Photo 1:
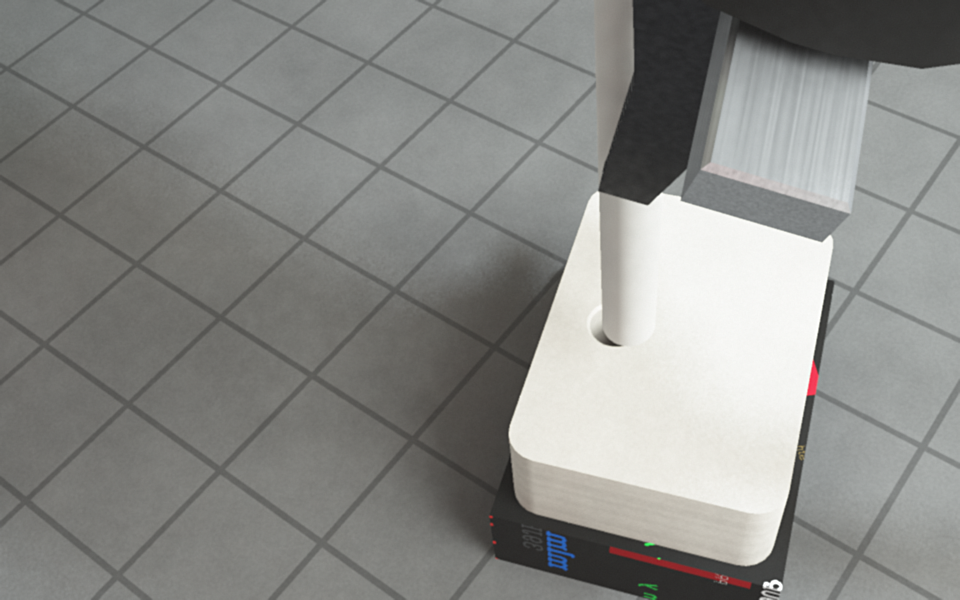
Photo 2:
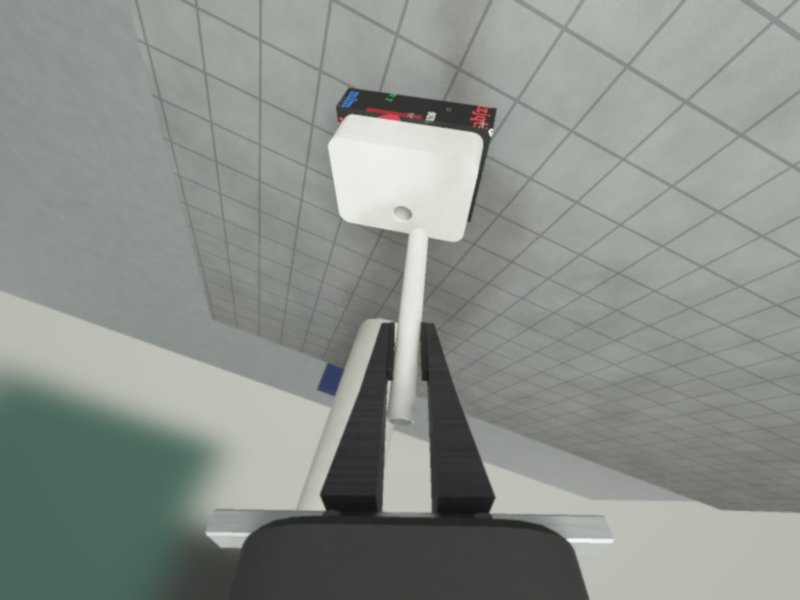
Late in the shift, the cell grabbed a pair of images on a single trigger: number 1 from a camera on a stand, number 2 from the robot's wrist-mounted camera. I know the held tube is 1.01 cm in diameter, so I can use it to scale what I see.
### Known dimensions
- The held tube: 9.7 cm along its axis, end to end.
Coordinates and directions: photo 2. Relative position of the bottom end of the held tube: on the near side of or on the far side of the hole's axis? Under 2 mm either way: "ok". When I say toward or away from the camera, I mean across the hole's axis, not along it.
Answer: near side
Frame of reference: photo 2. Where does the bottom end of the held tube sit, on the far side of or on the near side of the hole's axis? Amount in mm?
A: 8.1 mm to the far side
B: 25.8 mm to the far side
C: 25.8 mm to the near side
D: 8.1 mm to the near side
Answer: D
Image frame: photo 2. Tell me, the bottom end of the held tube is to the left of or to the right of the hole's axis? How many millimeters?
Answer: right, 12.1 mm
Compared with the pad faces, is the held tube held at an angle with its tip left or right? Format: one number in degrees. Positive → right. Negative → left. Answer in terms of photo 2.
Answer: 5
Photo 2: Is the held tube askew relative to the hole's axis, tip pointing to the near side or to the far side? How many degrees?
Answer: far side, 2°
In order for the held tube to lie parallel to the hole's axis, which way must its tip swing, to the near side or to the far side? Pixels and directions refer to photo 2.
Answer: near side
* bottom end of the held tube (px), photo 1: [628, 322]
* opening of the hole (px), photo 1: [615, 324]
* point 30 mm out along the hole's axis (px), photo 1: [617, 231]
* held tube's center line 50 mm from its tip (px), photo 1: [630, 167]
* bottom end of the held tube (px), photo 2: [418, 235]
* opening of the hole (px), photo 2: [402, 214]
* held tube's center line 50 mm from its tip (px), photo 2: [410, 315]
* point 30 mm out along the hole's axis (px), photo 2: [389, 252]
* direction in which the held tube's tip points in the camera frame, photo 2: [0.10, -0.82, 0.57]
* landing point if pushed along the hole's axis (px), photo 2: [426, 210]
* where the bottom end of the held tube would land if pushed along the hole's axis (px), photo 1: [625, 380]
